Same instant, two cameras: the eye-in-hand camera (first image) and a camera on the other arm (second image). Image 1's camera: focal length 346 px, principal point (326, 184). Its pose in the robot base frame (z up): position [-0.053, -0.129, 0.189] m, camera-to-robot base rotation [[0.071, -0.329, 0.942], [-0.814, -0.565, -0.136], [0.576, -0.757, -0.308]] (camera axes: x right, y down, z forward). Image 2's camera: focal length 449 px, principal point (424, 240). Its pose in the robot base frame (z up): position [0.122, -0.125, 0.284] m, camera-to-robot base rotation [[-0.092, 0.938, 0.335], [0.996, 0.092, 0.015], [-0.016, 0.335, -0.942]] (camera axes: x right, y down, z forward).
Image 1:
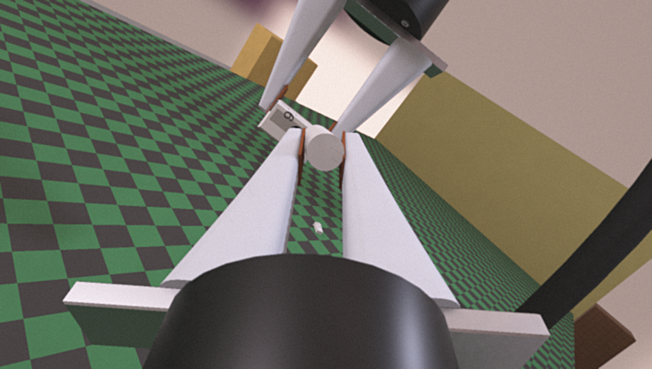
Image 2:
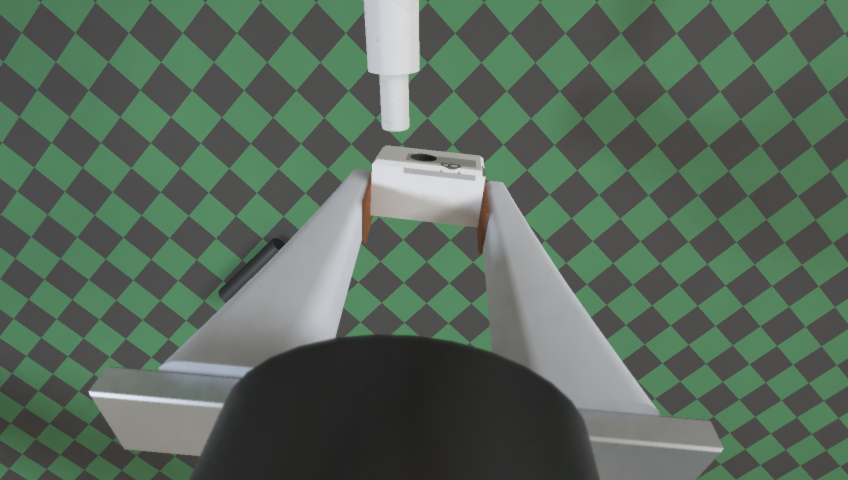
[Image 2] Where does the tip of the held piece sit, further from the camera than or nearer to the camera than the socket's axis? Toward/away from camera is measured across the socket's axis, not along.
nearer
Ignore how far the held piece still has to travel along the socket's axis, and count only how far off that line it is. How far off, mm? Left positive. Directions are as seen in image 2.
9.4 mm
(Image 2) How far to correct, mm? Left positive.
-9.4 mm
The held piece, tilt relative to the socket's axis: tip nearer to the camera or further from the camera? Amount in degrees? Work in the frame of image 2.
3° further
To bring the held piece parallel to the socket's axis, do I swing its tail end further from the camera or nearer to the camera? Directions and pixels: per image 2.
further
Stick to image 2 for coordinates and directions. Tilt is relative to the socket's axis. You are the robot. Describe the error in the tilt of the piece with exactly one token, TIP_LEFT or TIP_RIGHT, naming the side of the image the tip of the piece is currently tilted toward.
TIP_RIGHT
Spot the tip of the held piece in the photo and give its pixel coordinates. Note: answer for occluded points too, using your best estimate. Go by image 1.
(313, 136)
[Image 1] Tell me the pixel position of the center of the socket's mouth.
(295, 133)
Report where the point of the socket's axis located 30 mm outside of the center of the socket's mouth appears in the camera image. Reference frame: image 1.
(290, 138)
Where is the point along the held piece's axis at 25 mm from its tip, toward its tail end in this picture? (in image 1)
(317, 141)
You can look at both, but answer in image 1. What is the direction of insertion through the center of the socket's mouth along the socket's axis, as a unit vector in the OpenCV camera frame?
[0.00, -0.23, 0.97]
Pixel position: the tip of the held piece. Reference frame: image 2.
(395, 127)
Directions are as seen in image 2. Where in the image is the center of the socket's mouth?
(423, 157)
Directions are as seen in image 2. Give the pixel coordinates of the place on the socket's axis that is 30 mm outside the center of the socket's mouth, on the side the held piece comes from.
(432, 57)
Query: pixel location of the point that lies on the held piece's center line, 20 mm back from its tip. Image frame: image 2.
(393, 56)
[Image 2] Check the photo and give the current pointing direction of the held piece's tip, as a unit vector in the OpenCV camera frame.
[0.00, 0.87, 0.50]
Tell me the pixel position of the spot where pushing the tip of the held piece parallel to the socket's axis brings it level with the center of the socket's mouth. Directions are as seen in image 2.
(393, 159)
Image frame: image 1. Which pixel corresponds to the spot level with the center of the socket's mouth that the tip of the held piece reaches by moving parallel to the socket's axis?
(314, 134)
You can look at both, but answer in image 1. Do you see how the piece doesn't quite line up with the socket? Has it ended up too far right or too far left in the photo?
It's ended up too far right.
